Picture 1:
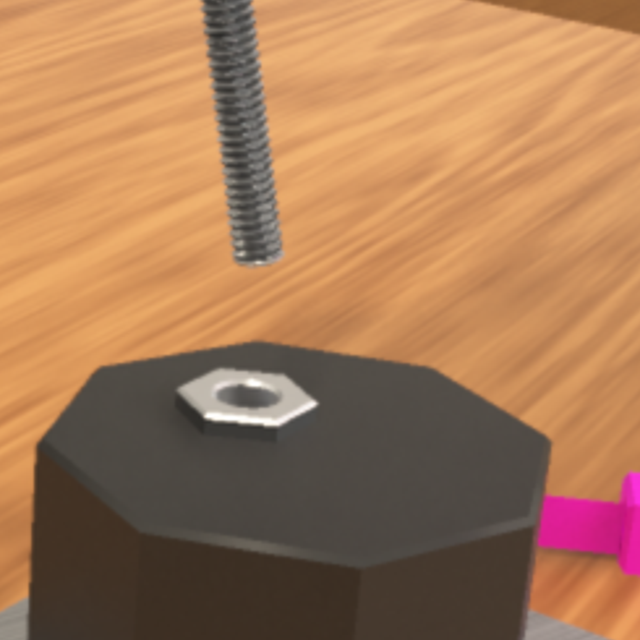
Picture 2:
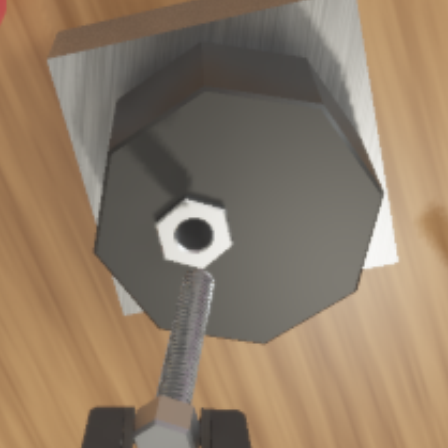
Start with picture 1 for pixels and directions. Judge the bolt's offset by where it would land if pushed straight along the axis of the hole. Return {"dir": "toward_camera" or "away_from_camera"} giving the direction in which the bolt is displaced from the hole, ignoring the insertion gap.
{"dir": "toward_camera"}
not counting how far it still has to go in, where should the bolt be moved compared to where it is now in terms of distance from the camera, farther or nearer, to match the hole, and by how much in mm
farther, 1.0 mm
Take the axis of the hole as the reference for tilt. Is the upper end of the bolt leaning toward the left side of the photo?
Yes
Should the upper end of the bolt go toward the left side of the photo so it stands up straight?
No
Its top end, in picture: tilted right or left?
left
